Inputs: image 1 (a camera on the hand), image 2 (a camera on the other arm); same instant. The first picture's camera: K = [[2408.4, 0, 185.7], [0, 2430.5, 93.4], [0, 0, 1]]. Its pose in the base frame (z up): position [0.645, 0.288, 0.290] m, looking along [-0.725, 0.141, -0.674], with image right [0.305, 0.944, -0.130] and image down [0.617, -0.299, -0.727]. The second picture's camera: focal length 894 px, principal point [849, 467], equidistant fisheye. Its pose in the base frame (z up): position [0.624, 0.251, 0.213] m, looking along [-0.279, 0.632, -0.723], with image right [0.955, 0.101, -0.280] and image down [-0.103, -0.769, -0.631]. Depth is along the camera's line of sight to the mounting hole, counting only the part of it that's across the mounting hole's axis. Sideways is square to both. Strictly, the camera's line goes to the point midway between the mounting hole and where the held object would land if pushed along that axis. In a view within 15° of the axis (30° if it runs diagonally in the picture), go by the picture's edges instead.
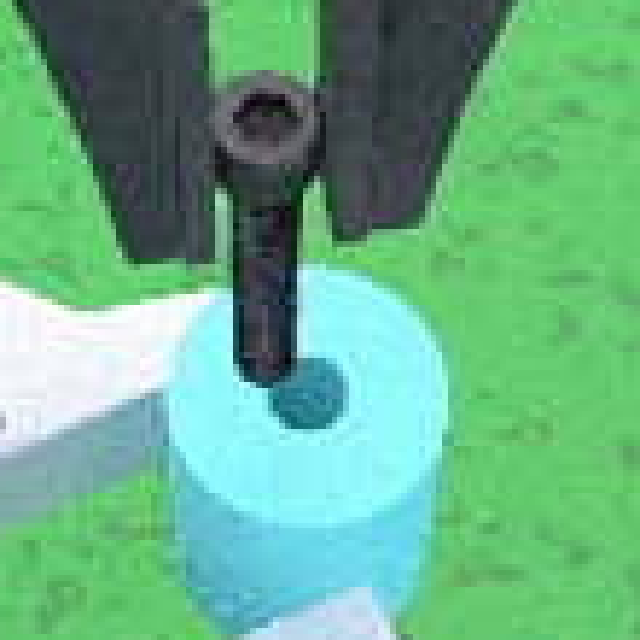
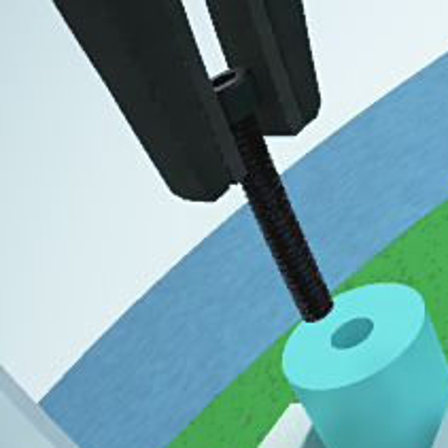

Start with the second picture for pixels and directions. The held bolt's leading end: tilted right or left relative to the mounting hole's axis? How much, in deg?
Right, 1°

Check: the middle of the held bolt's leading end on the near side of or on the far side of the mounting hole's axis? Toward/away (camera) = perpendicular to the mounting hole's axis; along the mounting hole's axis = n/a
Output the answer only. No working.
Near side

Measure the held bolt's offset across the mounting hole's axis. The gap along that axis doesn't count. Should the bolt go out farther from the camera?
Yes

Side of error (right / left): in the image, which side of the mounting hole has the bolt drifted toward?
Left
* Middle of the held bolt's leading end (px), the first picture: [264, 358]
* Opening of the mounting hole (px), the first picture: [307, 392]
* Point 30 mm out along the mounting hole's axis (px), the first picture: [322, 140]
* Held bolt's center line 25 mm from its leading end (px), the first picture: [265, 142]
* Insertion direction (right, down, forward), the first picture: [0.02, 0.53, 0.85]
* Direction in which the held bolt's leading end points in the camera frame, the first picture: [0.03, 0.53, 0.85]
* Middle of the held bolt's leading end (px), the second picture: [318, 311]
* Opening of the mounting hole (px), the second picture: [351, 333]
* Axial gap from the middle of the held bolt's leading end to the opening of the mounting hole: 0.54 cm
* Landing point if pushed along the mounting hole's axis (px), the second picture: [336, 349]
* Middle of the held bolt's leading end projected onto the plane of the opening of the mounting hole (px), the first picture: [263, 397]
